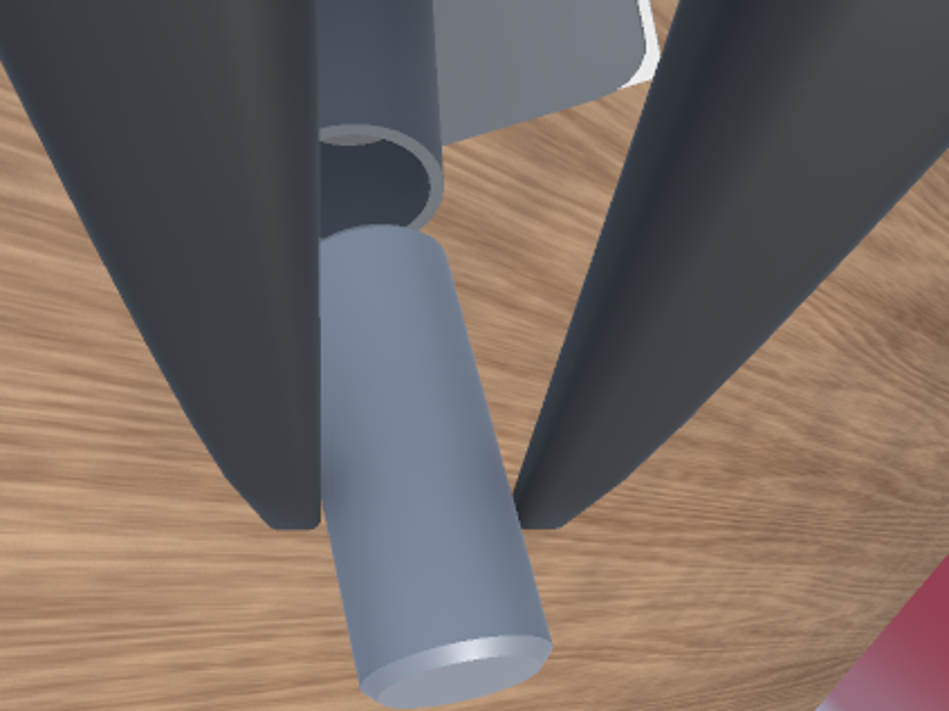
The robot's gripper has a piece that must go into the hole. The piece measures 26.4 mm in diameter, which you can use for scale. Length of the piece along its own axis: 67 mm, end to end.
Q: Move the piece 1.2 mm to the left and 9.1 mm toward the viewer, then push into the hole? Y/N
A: No. That move goes the wrong way. Swing the piece's rear end 10 degrees to the left and 3 degrees toward the viewer, pivoting on its leading end. Shift the piece 1.2 mm to the left and 9.1 mm away from the viewer. Then push it straight in.
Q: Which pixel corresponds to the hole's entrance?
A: [352, 191]
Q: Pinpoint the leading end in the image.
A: [361, 270]
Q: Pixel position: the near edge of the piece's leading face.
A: [361, 225]
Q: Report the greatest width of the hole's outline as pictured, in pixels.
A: 155
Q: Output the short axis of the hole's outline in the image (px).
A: 107
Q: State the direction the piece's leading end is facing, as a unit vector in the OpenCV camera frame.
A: [-0.19, -0.91, 0.37]
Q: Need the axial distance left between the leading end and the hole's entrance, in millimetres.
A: 23.6
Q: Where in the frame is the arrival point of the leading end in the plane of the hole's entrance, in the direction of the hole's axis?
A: [358, 153]
